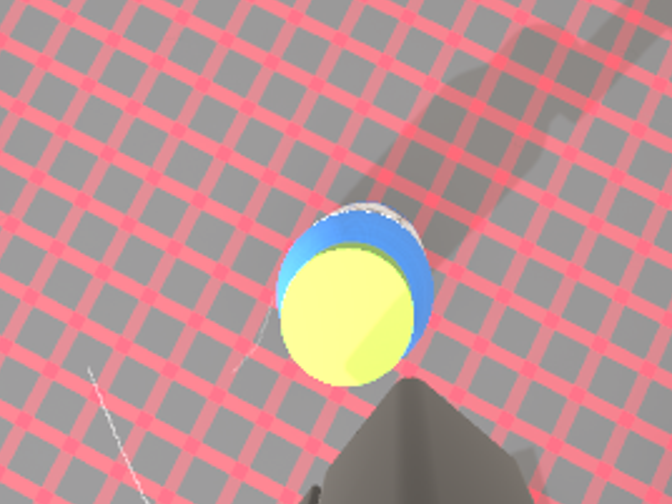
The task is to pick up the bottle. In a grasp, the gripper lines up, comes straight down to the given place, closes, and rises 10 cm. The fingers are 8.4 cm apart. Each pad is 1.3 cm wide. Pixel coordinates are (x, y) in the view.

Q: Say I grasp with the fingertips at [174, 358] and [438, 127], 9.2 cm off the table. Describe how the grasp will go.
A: It slips out as the fingers close.
